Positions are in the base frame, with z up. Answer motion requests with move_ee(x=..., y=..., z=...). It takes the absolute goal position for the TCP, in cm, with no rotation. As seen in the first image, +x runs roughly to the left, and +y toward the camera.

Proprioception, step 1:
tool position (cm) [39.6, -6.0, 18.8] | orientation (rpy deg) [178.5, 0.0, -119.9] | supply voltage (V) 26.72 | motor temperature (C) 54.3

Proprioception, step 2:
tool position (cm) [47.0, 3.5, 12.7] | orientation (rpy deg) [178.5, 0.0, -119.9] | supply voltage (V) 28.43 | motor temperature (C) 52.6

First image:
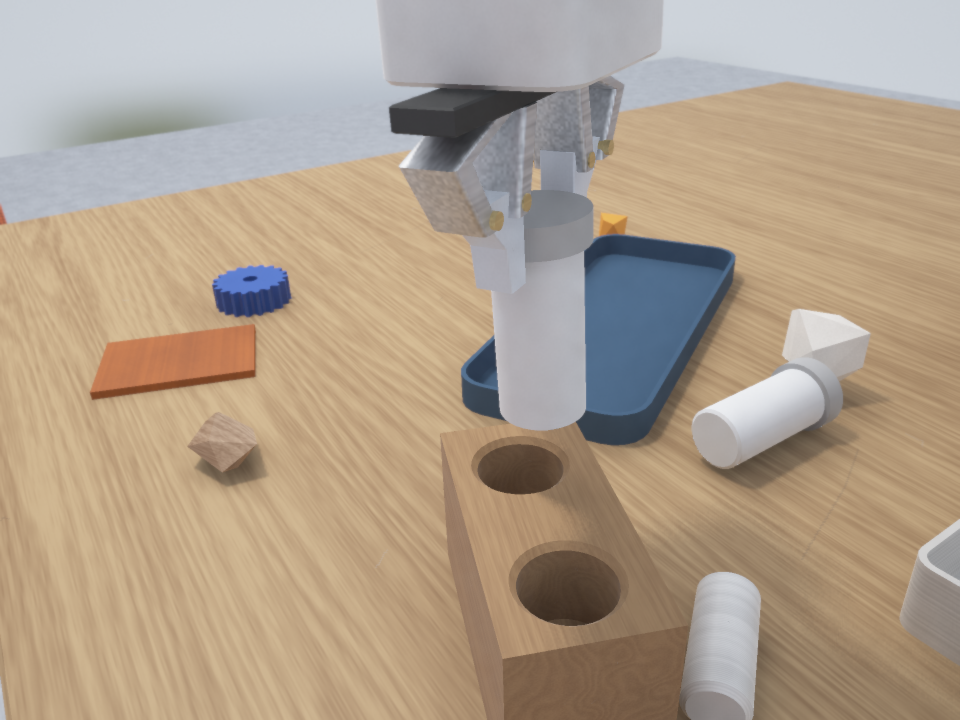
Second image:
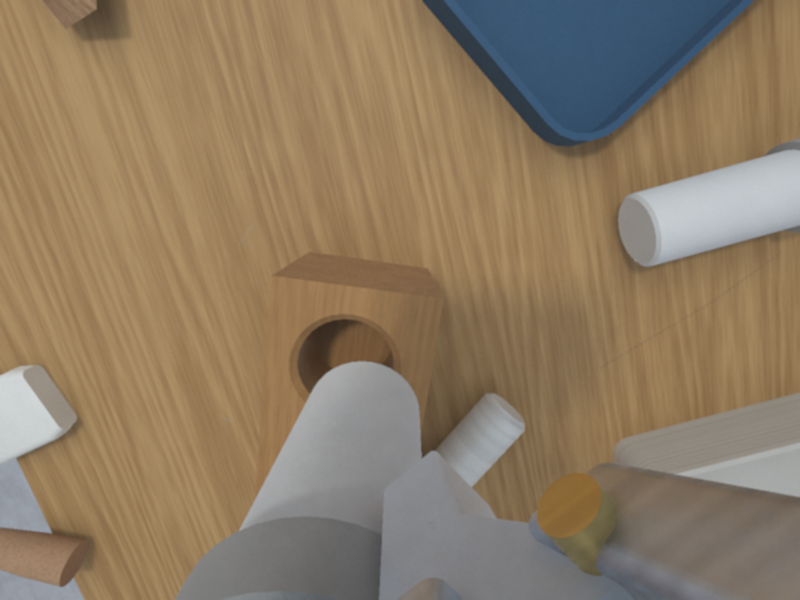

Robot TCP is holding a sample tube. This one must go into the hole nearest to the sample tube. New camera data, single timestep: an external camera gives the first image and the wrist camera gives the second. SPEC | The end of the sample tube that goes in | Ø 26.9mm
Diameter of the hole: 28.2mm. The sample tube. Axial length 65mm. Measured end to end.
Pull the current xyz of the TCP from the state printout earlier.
[47.0, 3.5, 12.7]
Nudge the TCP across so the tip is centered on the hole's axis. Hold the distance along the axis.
move_ee(x=47.7, y=3.4, z=12.7)
